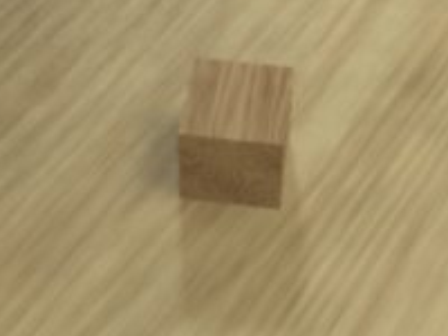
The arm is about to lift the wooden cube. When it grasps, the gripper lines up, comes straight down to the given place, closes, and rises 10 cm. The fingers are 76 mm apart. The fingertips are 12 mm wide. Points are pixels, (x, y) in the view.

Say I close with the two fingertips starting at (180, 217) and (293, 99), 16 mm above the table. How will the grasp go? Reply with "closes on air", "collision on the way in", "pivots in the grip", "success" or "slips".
success
